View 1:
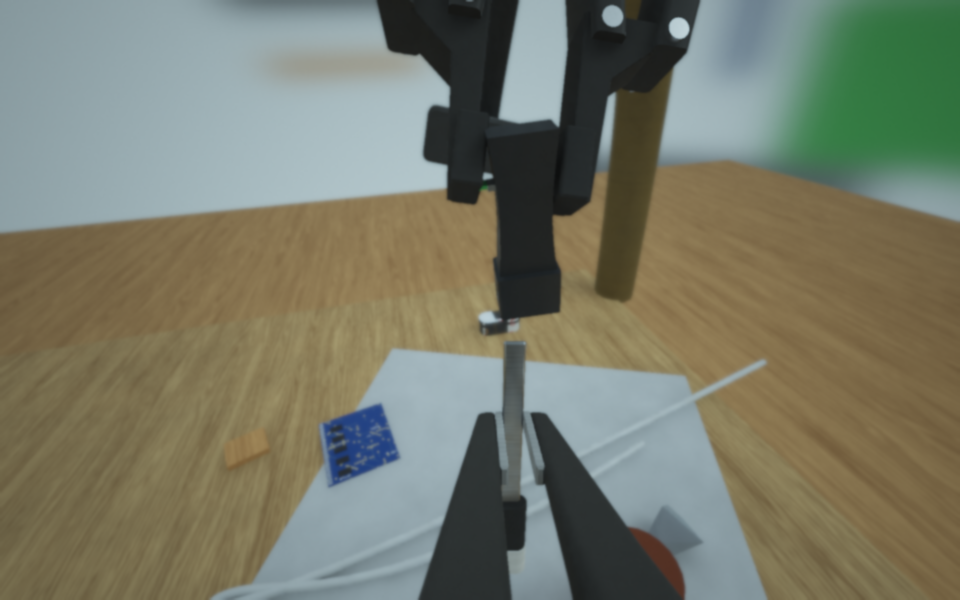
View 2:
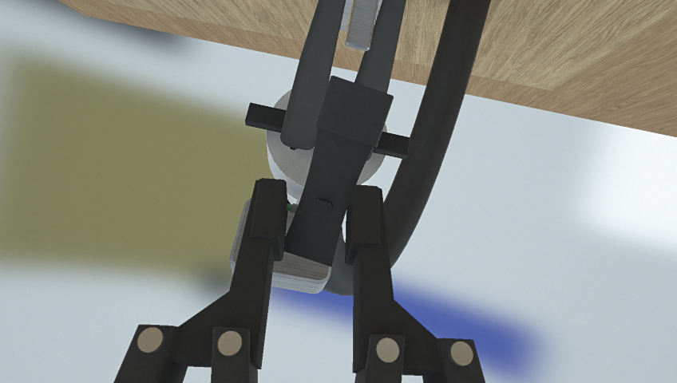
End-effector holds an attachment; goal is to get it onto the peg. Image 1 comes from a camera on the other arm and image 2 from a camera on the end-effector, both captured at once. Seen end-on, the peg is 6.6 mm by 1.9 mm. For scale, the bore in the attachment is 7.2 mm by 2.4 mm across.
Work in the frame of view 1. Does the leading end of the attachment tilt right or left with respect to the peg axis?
right
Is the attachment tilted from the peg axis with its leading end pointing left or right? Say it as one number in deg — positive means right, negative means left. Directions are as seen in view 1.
4
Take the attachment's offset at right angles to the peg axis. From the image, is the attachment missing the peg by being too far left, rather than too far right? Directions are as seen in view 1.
No
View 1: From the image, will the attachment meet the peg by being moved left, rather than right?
Yes
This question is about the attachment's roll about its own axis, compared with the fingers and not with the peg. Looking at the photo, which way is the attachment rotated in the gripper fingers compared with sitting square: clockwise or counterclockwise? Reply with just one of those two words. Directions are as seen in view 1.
counterclockwise
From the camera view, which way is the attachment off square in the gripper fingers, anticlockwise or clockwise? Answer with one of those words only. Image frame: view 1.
anticlockwise
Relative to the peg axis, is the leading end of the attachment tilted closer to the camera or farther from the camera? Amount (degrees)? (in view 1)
farther, 21°
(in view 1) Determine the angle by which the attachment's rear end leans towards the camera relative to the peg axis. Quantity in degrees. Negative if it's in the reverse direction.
21
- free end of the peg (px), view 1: (515, 341)
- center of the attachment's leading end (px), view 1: (527, 304)
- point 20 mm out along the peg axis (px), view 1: (517, 274)
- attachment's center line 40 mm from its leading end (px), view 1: (521, 162)
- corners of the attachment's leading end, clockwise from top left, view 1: (496, 295), (551, 287), (561, 313), (501, 321)
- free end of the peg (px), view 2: (357, 48)
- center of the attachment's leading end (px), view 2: (362, 87)
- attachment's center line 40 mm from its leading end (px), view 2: (315, 230)
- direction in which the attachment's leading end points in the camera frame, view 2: [0.31, -0.94, -0.15]
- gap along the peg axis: 11.2 mm
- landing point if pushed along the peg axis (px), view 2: (369, 49)
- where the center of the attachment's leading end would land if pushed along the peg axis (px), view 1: (525, 340)
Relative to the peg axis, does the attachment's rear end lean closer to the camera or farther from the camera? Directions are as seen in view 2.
farther
